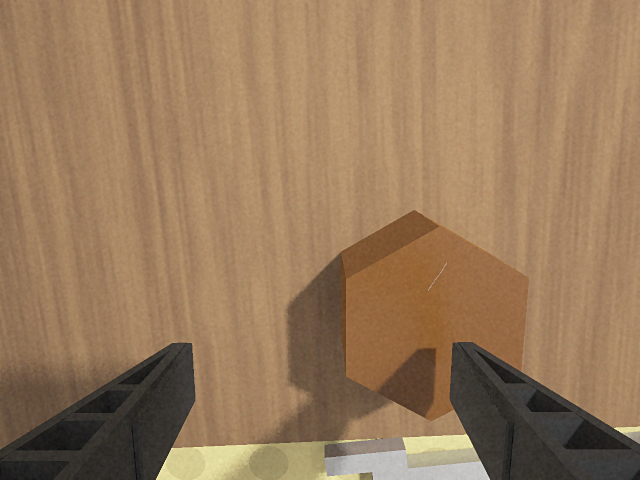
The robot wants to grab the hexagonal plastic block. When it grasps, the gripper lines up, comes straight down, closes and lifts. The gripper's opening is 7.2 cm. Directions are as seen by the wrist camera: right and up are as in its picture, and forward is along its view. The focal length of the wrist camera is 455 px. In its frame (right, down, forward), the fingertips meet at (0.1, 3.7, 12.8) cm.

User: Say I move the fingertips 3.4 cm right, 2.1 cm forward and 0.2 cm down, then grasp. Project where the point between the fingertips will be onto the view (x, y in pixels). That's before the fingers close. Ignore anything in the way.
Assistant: (425, 359)

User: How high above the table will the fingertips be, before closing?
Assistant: 3.0 cm

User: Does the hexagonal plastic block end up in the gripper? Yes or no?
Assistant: Yes
